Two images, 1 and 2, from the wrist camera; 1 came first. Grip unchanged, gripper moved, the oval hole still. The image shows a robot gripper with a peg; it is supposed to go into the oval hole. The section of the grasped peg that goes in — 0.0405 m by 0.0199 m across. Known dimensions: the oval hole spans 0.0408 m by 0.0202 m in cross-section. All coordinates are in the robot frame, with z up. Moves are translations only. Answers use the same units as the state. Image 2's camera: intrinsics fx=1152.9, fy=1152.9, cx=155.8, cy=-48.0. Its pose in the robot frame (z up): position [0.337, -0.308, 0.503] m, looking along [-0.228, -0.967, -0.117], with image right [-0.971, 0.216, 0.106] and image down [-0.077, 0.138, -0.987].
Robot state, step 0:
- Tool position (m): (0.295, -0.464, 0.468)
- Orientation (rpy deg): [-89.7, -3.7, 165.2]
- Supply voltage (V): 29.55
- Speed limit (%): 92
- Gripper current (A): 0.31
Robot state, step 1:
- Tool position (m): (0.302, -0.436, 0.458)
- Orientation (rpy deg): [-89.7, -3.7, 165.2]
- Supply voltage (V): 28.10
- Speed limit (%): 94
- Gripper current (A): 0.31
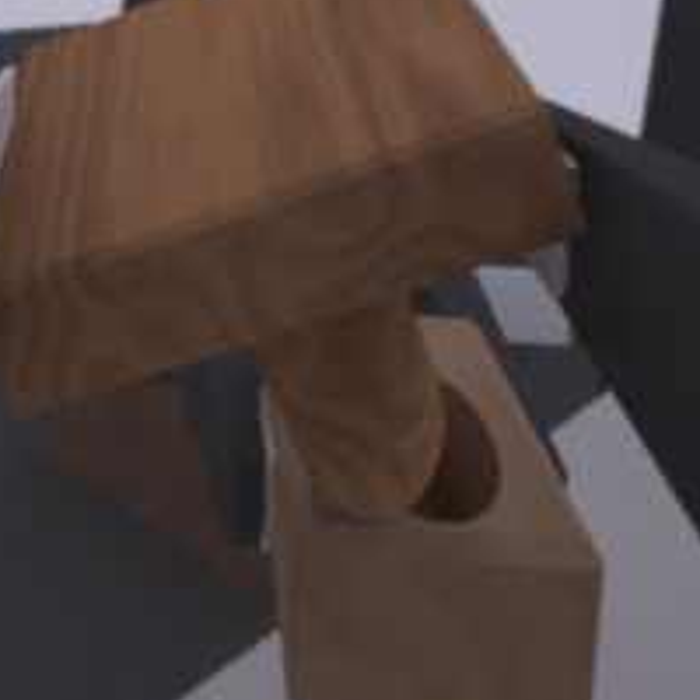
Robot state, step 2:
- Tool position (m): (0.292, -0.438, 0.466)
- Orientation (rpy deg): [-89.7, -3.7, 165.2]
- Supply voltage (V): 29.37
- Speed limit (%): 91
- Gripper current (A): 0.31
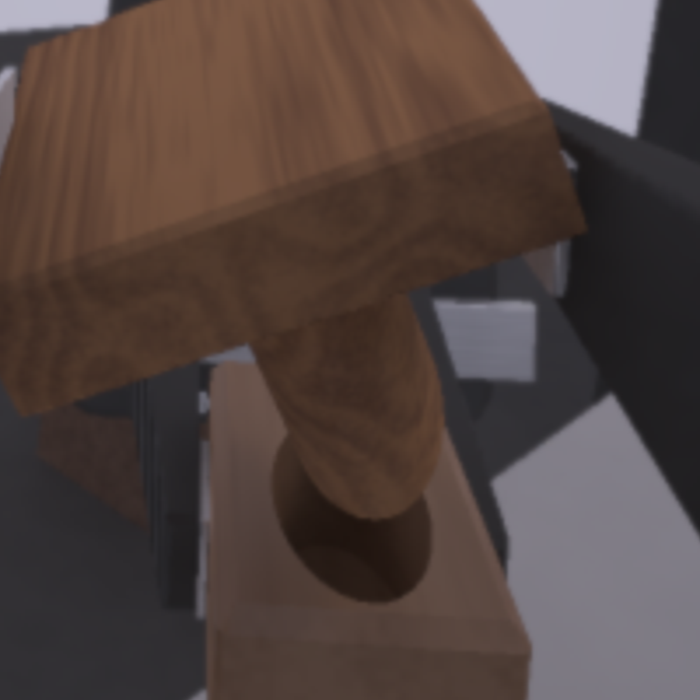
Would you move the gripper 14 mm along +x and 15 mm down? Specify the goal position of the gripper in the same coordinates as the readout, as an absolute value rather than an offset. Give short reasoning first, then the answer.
Now at (0.292, -0.438, 0.466)
Move by (0.014, 0.000, -0.015)
x: 0.292 + 0.014 = 0.306
y: -0.438 + 0.000 = -0.438
z: 0.466 - 0.015 = 0.451
Answer: (0.306, -0.438, 0.451)
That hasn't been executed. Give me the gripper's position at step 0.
(0.295, -0.464, 0.468)
